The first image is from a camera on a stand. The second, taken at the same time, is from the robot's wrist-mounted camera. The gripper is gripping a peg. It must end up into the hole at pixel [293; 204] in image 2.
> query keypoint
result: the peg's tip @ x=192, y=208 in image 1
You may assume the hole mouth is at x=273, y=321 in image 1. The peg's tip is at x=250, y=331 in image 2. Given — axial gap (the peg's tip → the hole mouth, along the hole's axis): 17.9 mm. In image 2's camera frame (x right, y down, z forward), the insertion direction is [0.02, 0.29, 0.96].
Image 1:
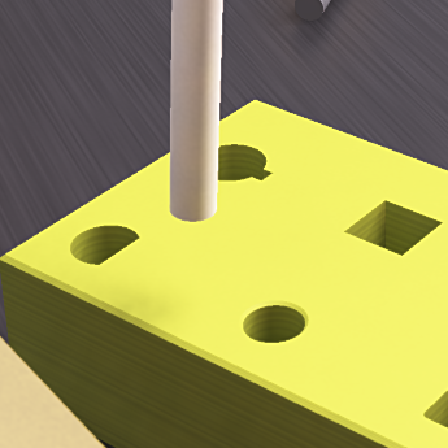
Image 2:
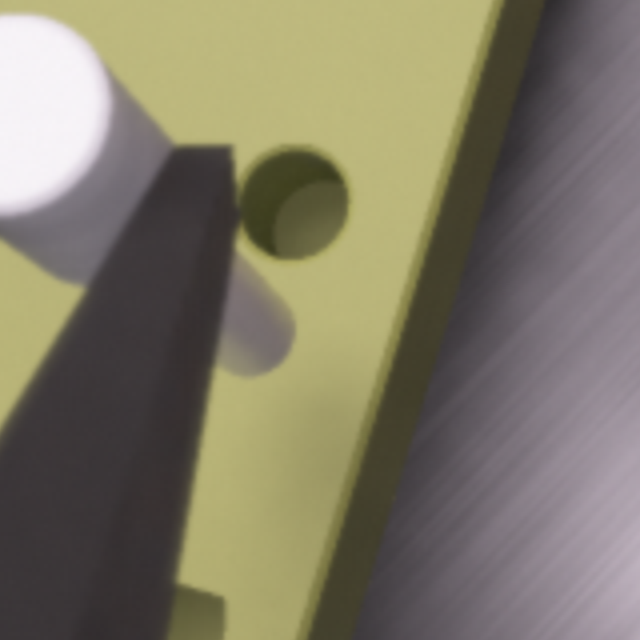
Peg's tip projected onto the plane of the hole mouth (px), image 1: x=198, y=305
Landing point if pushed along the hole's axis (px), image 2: x=289, y=351
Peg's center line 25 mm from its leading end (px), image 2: x=181, y=269
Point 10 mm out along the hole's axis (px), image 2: x=272, y=186
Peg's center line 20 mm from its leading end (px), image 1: x=195, y=93
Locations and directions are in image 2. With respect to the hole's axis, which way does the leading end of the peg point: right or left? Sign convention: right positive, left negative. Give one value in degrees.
0
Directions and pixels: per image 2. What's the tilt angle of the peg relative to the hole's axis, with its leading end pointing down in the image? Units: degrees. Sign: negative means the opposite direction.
4
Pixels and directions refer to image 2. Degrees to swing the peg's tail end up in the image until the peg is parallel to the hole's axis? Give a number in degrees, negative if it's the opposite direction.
-4
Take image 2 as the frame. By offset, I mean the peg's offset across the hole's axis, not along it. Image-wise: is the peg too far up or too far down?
Too far down
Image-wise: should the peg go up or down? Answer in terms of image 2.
Up
